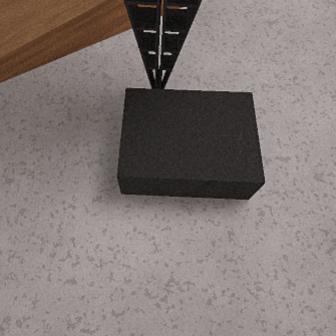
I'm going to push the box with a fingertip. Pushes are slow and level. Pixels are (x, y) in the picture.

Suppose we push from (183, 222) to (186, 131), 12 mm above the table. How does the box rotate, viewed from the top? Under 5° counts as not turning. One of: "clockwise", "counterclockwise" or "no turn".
no turn
